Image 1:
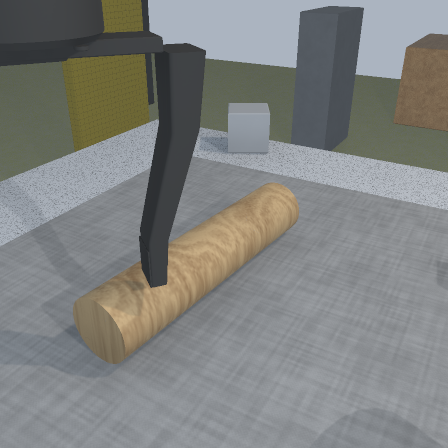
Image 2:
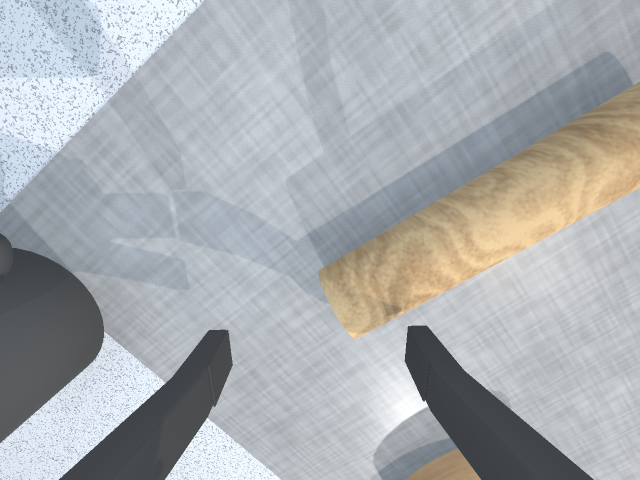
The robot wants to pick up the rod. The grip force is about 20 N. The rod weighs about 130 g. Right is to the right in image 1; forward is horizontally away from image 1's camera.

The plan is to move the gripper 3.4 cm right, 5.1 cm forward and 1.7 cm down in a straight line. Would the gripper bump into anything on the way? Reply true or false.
true
